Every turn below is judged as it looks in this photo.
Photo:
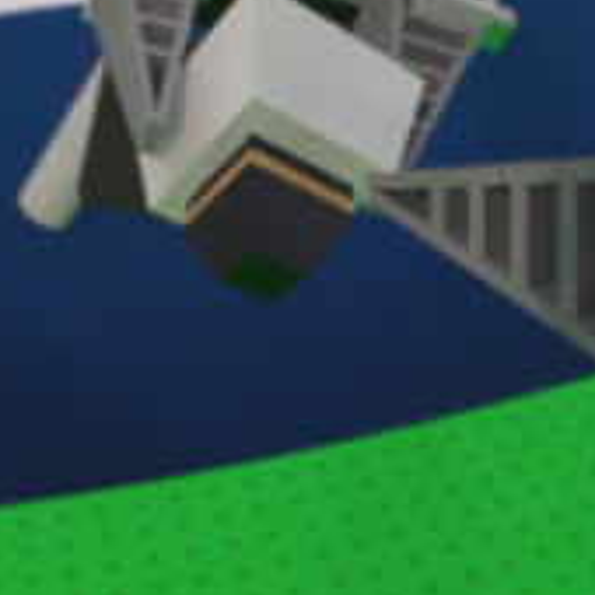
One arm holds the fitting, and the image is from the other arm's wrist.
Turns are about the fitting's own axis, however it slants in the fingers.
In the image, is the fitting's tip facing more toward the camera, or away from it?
Toward
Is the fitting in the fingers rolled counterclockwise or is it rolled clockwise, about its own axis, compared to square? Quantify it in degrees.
Clockwise, 18 degrees
